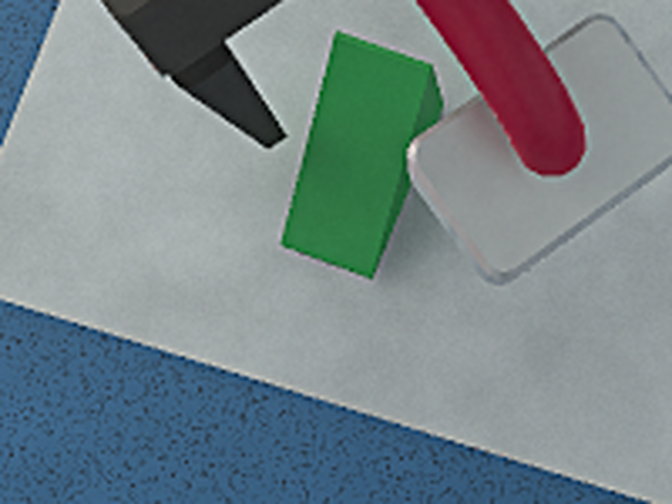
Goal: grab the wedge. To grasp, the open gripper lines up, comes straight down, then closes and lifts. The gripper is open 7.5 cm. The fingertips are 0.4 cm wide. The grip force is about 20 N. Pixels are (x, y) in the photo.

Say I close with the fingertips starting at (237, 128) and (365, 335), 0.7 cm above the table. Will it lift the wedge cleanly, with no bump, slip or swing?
No
